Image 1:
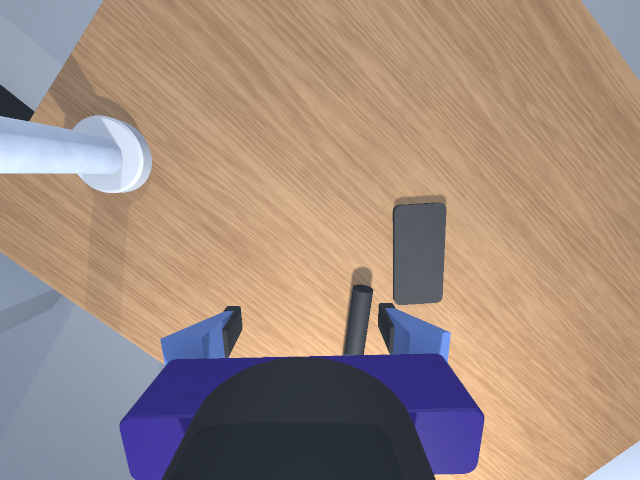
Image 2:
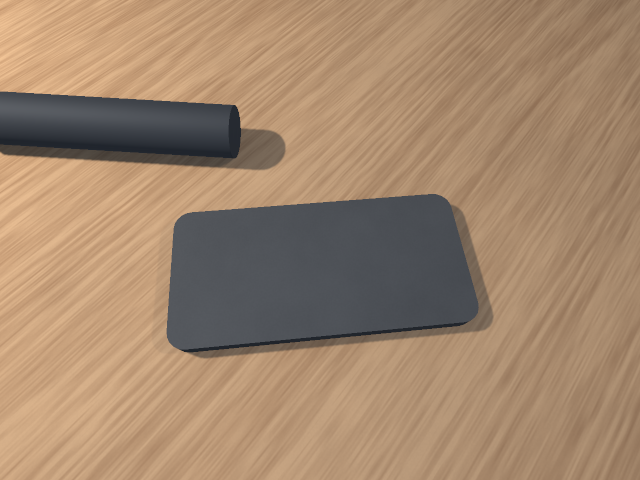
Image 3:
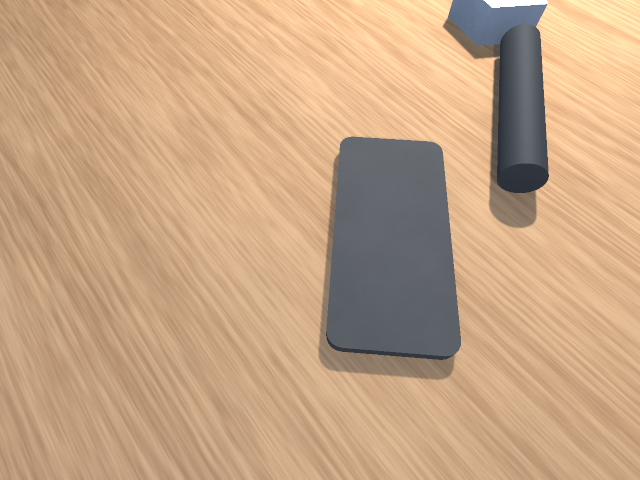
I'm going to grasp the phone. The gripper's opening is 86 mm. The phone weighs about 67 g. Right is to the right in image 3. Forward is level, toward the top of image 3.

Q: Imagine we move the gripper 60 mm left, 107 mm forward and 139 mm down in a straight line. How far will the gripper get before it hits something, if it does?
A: All the way
